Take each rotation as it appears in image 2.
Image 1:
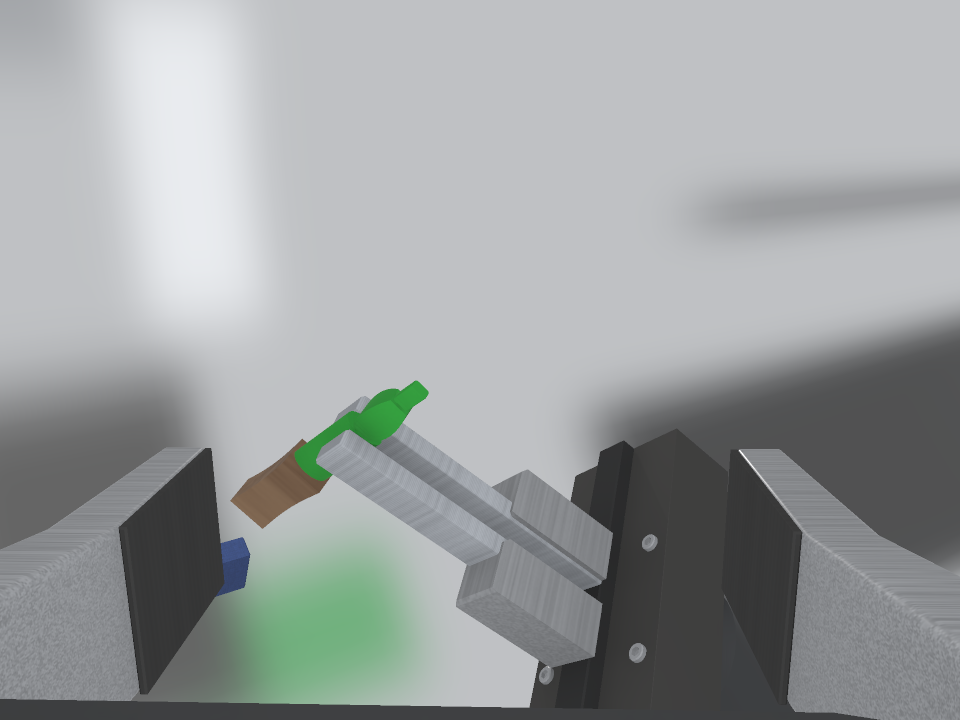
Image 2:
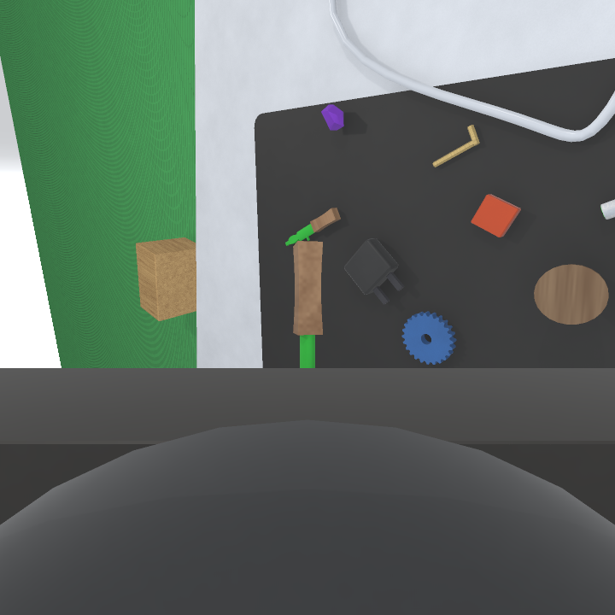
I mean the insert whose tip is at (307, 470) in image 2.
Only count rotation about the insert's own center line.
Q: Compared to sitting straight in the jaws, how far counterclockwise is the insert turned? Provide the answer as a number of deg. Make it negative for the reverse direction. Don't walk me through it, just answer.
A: 10
